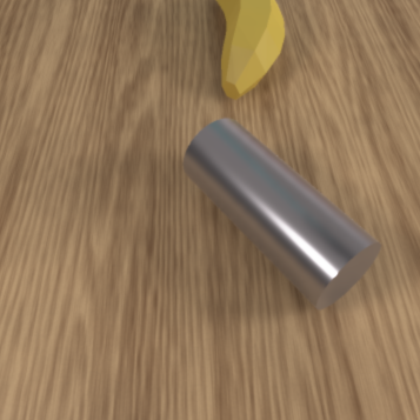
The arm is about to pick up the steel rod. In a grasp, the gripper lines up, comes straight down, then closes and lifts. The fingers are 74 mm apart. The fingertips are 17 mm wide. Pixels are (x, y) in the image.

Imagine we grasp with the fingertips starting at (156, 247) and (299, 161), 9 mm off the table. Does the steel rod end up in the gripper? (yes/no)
yes
